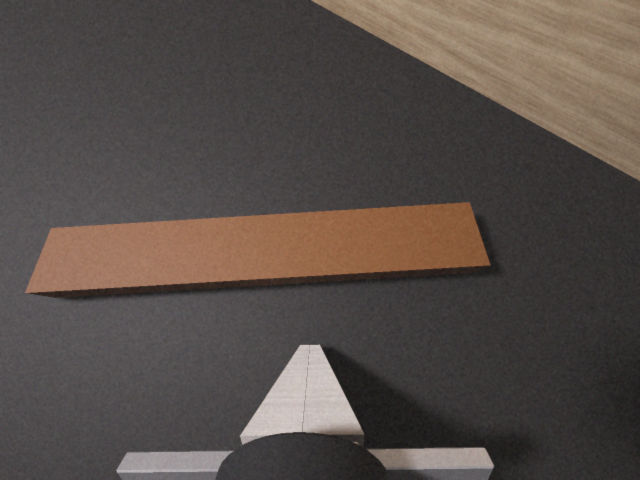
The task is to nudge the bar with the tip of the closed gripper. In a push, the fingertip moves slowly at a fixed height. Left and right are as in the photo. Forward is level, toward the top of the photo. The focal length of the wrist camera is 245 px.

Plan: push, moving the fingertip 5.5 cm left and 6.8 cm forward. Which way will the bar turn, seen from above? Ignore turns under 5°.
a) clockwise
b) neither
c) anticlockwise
a
